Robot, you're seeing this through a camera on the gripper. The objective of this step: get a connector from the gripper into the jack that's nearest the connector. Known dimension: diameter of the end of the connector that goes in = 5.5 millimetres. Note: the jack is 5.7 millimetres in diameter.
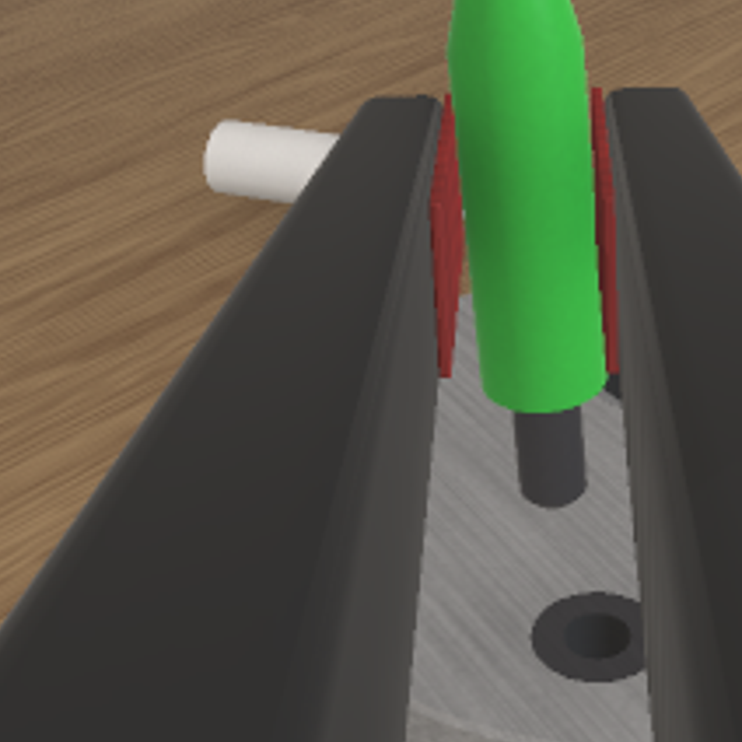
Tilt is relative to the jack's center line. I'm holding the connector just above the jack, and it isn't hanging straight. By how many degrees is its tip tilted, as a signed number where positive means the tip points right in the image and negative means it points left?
2°
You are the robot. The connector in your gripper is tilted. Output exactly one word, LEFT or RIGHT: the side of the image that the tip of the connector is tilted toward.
RIGHT
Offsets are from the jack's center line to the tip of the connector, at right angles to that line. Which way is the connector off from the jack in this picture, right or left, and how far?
Left, 3.2 mm
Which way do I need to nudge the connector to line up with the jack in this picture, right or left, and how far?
Right, 3.2 mm
